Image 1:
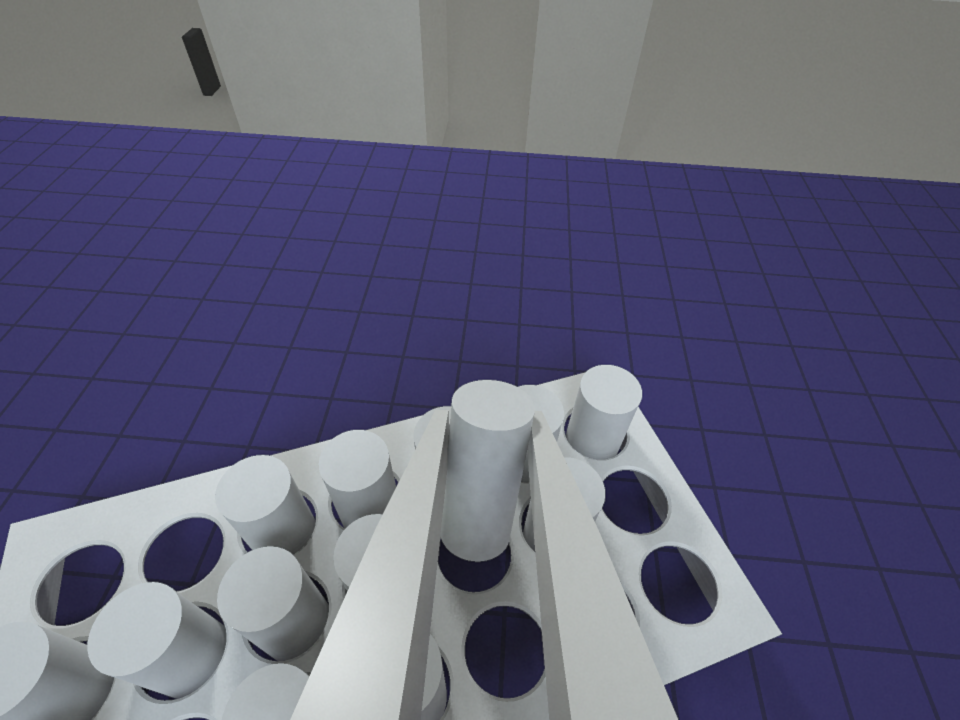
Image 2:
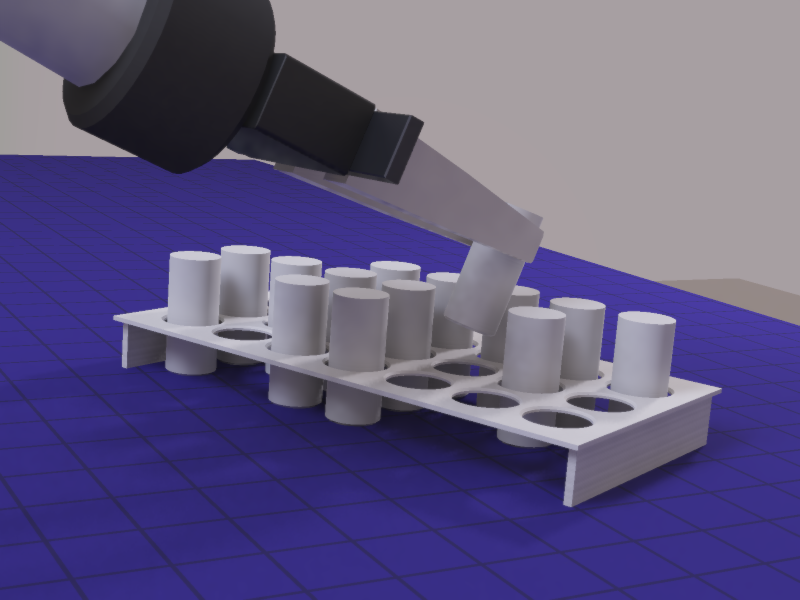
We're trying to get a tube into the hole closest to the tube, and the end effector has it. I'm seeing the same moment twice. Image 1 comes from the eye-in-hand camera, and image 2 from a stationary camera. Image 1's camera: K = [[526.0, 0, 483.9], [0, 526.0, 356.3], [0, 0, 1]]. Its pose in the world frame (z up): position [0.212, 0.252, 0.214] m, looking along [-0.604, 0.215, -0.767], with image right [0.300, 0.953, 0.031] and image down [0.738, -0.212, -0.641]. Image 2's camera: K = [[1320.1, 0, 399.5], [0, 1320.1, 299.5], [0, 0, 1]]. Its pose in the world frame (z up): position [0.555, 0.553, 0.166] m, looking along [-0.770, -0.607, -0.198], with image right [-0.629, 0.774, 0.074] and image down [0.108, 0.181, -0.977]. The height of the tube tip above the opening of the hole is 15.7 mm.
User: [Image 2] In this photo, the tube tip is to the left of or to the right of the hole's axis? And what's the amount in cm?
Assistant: 0.01 cm left
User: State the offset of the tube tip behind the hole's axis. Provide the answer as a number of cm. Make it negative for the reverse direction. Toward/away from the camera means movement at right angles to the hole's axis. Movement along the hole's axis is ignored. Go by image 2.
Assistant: +0.01
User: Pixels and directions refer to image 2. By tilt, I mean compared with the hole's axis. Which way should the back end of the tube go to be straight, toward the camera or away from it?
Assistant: Toward the camera, by 8°.
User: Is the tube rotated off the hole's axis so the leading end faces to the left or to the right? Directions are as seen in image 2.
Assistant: Left
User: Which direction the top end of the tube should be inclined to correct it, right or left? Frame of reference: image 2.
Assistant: It should be inclined to the left.
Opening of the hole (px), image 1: (474, 552)
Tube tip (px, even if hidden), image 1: (474, 533)
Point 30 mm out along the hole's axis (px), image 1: (476, 514)
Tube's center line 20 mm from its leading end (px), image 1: (481, 485)
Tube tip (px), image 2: (468, 327)
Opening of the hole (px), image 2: (464, 367)
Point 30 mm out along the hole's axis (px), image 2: (471, 290)
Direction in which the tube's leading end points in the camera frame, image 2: [-0.38, 0.92, 0.08]
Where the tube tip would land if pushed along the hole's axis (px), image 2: (464, 367)
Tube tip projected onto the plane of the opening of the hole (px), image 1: (474, 552)
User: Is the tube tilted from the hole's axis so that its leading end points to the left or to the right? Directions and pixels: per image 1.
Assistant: Left
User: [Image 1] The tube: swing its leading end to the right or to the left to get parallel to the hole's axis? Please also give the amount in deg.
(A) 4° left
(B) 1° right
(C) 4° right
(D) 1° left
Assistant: C
